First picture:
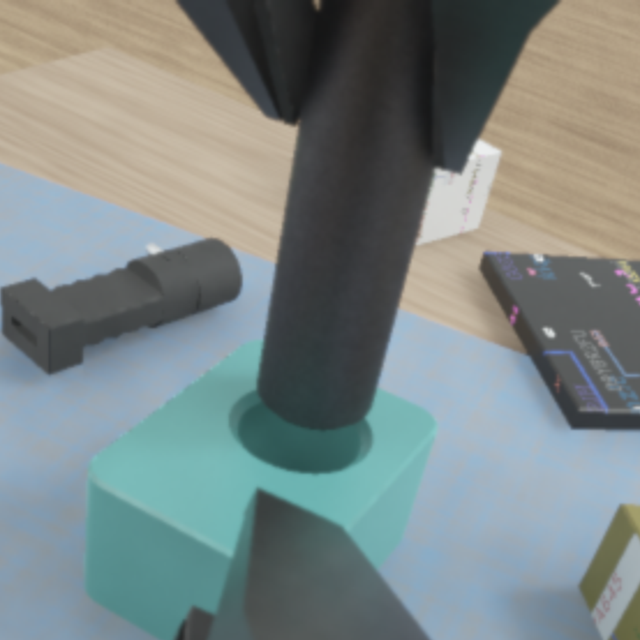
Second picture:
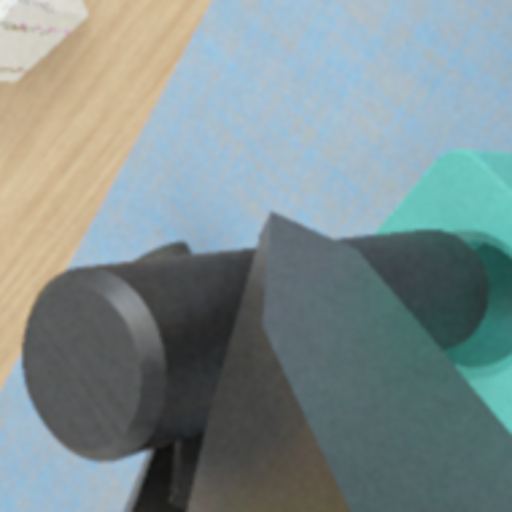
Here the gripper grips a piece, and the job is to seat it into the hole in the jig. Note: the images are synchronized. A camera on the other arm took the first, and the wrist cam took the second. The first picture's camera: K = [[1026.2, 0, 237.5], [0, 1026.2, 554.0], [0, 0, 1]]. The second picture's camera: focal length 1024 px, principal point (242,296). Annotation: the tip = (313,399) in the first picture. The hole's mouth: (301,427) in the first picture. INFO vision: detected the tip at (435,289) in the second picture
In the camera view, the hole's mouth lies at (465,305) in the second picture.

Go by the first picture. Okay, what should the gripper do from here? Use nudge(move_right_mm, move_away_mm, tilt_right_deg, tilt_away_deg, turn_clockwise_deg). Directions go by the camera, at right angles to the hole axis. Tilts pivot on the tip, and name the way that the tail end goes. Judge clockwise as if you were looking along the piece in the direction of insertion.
nudge(-1.2, -5.6, 0, 2, 0)
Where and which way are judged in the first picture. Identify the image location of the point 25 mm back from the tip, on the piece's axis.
(336,289)
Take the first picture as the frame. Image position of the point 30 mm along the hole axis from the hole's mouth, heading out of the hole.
(329,292)
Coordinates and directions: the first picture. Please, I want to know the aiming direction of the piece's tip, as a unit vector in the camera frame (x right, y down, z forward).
[-0.12, 0.70, 0.71]
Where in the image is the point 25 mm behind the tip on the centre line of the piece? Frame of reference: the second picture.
(372,302)
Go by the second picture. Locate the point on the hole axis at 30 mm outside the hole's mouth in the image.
(388,322)
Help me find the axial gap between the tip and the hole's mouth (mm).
3 mm
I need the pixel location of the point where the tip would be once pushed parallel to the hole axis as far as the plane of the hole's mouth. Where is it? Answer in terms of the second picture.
(443,287)
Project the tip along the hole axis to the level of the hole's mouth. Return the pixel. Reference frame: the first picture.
(310,412)
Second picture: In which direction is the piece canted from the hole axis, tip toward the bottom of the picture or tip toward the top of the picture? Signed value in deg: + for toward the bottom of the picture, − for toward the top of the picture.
-1
